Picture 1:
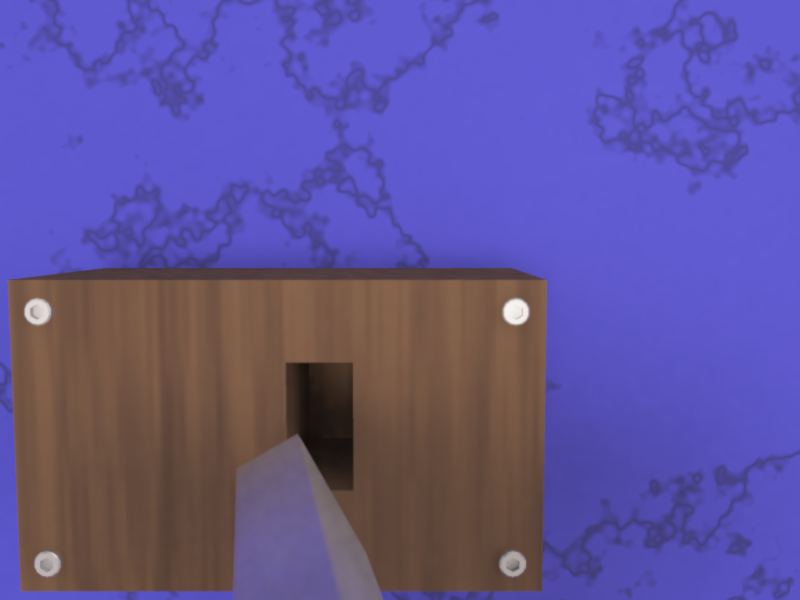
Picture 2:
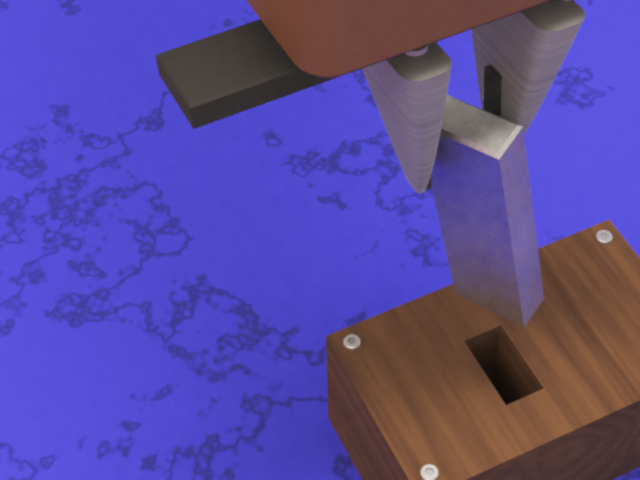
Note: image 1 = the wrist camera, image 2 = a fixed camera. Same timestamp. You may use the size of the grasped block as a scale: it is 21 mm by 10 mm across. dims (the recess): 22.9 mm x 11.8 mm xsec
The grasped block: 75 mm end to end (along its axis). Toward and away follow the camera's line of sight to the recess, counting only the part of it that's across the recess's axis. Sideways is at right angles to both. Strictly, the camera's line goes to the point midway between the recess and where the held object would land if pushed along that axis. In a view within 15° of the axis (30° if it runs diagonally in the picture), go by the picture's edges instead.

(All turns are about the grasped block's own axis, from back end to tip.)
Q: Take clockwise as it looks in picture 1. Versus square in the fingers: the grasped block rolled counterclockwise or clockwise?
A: counterclockwise
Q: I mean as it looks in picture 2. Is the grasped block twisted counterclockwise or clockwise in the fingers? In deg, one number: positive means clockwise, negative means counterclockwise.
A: -28.0
